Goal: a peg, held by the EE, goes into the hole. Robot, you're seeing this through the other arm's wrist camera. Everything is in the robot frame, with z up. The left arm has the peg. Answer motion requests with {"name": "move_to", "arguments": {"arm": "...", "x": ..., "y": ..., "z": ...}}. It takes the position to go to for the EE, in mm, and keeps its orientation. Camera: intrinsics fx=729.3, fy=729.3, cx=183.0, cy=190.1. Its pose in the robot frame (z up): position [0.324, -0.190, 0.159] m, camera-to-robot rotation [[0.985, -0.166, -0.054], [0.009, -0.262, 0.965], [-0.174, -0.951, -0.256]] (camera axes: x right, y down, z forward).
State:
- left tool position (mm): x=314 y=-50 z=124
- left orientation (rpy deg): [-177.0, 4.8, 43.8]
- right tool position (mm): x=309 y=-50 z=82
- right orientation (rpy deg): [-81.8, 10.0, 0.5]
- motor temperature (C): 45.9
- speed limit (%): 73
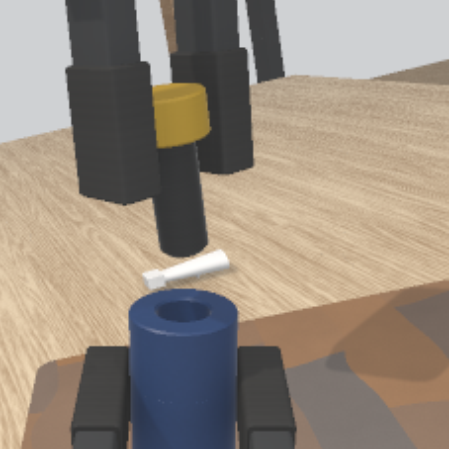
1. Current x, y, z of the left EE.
x=314 y=-50 z=124

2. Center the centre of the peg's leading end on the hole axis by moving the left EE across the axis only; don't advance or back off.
{"name": "move_to", "arguments": {"arm": "left", "x": 314, "y": -56, "z": 124}}

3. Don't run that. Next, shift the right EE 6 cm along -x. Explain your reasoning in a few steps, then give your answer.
Now at x=309 y=-50 z=82
Move by x=-60 y=0 z=0
x: 309 - 60 = 249
y: -50 + 0 = -50
z: 82 + 0 = 82
Answer: {"name": "move_to", "arguments": {"arm": "right", "x": 249, "y": -50, "z": 82}}
